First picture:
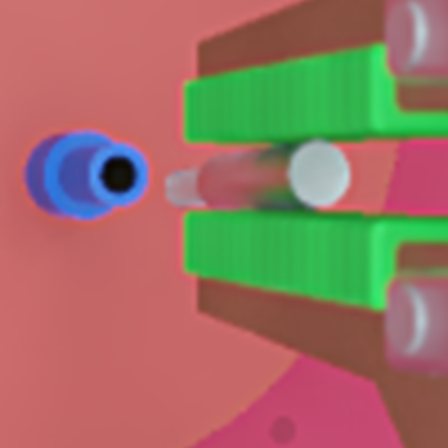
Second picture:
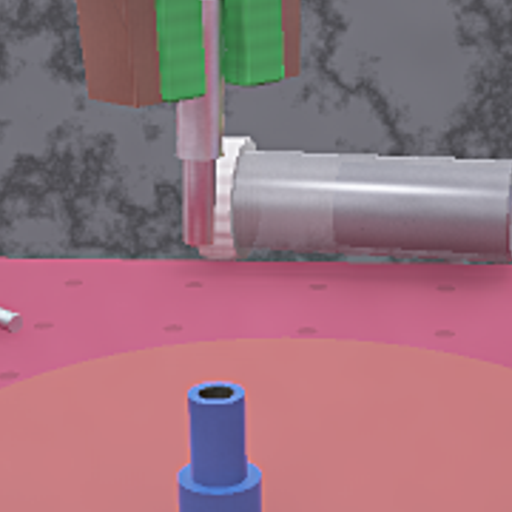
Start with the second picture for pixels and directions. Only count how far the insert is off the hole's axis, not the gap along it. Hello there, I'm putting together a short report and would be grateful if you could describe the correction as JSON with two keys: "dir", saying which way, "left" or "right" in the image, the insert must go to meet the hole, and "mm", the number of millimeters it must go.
{"dir": "right", "mm": 1.6}

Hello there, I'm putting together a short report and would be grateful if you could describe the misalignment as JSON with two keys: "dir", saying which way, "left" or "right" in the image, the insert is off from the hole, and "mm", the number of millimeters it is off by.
{"dir": "left", "mm": 1.6}

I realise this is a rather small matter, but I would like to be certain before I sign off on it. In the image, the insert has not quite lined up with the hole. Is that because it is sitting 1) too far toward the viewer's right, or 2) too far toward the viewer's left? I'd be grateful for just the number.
2

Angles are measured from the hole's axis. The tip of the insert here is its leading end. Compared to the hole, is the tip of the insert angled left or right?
Left.

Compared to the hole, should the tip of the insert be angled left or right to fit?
Right.

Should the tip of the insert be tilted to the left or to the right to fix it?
The tip should be tilted to the right.
